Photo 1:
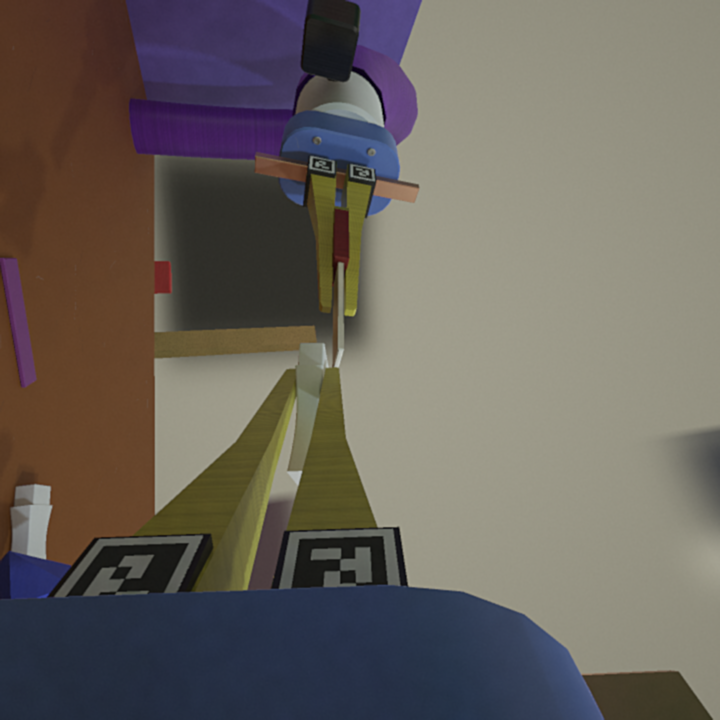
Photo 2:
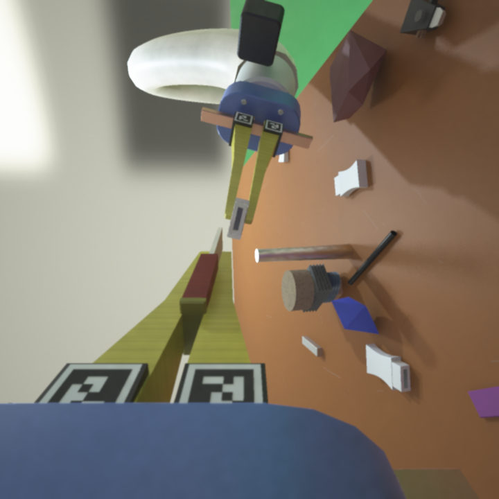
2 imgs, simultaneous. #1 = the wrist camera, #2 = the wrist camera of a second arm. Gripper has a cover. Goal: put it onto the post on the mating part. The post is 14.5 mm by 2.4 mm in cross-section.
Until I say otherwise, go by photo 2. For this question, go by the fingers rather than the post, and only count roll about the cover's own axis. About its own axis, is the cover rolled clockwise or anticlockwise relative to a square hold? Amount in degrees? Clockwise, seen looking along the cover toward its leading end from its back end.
0 degrees
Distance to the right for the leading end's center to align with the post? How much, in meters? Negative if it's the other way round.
-0.008
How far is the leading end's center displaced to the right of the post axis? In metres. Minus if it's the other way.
0.008
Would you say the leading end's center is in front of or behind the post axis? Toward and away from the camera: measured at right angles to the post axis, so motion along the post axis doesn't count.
in front
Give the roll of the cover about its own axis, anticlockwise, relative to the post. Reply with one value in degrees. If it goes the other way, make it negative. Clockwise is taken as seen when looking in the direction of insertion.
13
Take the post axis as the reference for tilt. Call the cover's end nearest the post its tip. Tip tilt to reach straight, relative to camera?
12° away from the camera.
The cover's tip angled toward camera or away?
toward
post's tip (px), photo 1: [337, 360]
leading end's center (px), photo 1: [314, 355]
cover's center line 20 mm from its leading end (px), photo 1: [312, 404]
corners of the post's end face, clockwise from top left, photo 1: [339, 350], [342, 350], [336, 369], [333, 369]
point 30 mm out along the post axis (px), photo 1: [337, 422]
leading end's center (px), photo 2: [238, 219]
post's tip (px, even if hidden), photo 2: [220, 237]
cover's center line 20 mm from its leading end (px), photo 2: [238, 218]
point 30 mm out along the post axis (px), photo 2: [224, 226]
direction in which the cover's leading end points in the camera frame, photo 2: [0.03, 0.10, -0.99]
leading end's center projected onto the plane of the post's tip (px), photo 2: [237, 221]
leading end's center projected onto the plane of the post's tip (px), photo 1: [315, 340]
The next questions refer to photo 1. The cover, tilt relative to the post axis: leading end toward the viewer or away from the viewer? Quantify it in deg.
13 degrees toward
